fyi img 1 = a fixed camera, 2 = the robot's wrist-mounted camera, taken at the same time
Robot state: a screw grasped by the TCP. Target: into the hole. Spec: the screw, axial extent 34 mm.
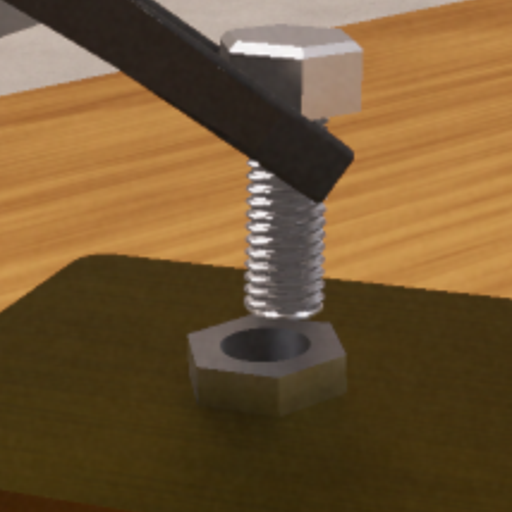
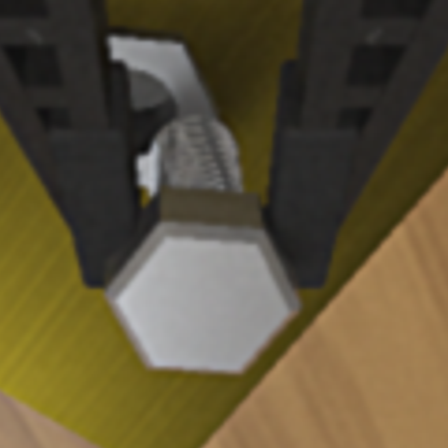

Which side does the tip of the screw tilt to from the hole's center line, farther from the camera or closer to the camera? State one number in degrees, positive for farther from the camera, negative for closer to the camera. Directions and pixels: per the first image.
-2.6

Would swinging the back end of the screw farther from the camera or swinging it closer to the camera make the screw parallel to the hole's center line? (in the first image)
closer

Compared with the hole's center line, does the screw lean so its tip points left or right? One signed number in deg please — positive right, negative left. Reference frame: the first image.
-2.6

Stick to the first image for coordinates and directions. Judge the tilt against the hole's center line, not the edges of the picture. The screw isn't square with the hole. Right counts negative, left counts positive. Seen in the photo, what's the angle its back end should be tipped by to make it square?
2.6°

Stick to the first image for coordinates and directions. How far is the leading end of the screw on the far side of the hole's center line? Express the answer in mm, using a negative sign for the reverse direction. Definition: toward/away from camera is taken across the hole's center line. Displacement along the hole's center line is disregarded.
8.2

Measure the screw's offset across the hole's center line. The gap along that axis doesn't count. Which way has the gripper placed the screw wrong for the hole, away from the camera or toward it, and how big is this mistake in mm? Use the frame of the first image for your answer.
Away from the camera, 8.2 mm.

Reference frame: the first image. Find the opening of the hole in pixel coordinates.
[265, 344]

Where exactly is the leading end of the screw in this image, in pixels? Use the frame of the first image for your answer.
[283, 308]

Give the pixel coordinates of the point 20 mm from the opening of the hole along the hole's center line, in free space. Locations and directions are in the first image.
[260, 185]

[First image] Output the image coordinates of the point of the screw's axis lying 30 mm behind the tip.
[289, 68]

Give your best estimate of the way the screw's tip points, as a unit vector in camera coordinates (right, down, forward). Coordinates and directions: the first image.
[-0.02, 0.95, 0.32]

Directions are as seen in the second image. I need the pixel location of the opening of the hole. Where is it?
[130, 114]

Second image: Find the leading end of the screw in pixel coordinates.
[194, 152]

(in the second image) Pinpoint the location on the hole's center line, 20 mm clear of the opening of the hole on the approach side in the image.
[118, 179]

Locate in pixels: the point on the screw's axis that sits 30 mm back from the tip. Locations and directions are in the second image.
[202, 284]

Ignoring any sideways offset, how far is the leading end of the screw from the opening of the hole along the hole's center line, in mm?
1.4 mm

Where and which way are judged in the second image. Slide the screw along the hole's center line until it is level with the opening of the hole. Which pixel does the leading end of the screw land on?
[194, 148]

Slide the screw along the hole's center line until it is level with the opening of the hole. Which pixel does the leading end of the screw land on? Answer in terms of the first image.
[283, 318]
